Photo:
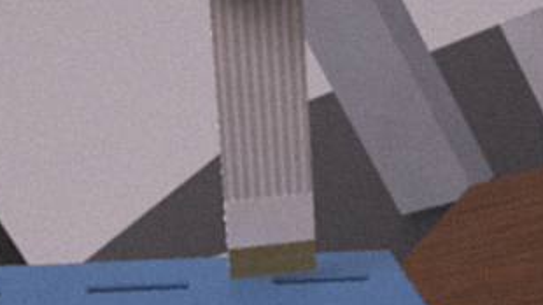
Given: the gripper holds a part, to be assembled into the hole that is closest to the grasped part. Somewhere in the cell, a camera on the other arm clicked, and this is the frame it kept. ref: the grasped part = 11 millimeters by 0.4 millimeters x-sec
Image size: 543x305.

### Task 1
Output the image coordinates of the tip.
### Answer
(273, 274)

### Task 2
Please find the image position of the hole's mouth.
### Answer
(323, 278)

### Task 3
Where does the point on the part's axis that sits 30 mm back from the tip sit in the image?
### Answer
(258, 32)

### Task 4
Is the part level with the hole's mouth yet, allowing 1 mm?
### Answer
Yes

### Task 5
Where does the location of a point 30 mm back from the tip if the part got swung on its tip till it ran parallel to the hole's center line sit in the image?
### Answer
(277, 33)

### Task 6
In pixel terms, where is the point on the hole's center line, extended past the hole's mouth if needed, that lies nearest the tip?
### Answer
(323, 275)

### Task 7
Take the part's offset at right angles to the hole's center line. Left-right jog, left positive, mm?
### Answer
-6.2 mm

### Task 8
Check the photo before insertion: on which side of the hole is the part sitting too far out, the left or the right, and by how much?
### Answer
The left, 6.2 mm

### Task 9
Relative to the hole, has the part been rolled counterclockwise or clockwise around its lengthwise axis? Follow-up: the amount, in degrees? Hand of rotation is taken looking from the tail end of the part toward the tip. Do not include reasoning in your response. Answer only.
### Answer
Counterclockwise, 1.4°

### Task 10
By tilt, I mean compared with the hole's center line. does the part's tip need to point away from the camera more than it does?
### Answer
yes

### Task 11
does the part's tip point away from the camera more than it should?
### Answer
no

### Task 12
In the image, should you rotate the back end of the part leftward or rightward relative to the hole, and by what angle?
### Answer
Rightward, 4.4°

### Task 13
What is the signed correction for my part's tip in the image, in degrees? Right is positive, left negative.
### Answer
-4.4°
